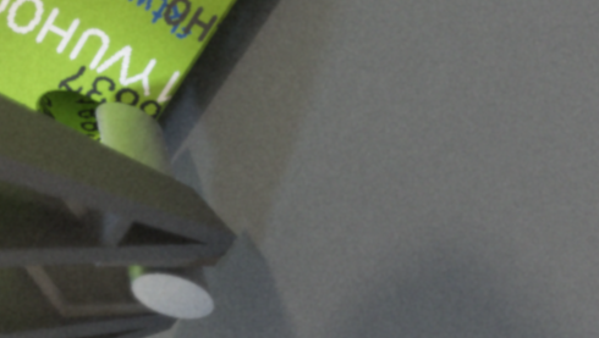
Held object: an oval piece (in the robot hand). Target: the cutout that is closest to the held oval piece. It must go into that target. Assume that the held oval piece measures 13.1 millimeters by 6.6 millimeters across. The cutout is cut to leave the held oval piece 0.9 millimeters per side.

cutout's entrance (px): (78, 117)
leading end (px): (129, 123)
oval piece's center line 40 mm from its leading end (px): (164, 258)
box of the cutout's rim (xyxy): [38, 91, 116, 141]
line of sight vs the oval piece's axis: 31°
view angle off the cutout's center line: 29°
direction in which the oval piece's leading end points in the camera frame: [-0.26, -0.61, 0.75]
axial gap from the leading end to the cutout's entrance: 0.0034 m
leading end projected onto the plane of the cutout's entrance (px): (126, 114)
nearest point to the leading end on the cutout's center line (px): (80, 126)
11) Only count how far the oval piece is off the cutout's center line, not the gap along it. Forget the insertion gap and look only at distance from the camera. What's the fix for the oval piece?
Move it toward the camera.
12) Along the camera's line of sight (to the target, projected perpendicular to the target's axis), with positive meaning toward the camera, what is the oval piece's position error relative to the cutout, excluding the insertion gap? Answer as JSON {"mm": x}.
{"mm": -1.8}
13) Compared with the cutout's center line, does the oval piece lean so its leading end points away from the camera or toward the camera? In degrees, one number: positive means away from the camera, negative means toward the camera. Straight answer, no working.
-1
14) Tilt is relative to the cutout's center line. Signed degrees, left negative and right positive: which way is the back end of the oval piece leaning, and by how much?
-2°
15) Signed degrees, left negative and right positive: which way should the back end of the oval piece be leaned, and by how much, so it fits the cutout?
+2°
